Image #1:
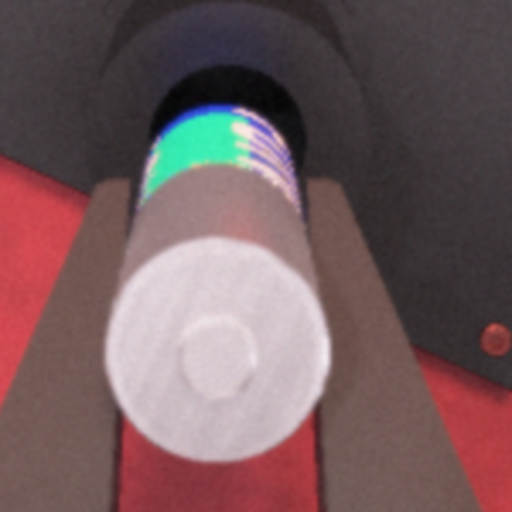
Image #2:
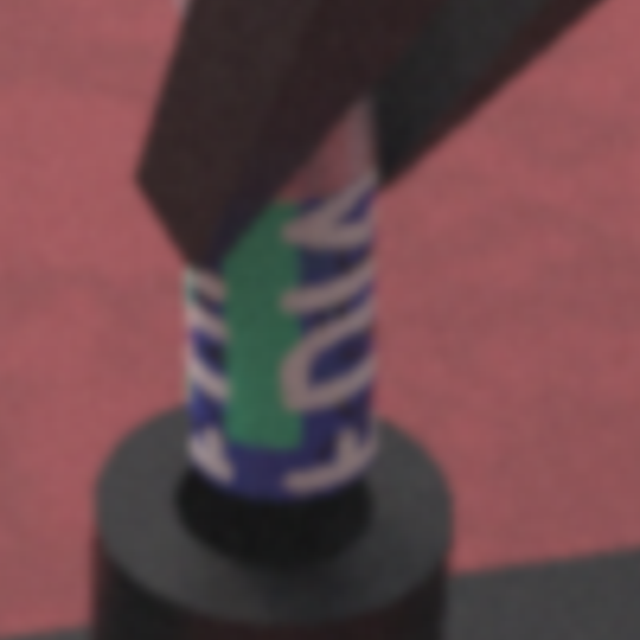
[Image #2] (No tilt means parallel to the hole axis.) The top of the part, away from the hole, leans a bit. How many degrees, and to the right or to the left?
3.8° to the left

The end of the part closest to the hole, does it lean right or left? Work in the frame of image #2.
It leans right.

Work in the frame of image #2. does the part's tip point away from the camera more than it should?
no

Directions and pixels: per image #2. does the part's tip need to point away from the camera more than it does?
yes

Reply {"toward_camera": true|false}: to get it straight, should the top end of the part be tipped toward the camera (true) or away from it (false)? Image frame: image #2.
{"toward_camera": true}

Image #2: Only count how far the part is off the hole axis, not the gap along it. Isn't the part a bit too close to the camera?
Yes

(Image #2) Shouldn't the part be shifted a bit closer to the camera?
No

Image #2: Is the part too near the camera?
Yes
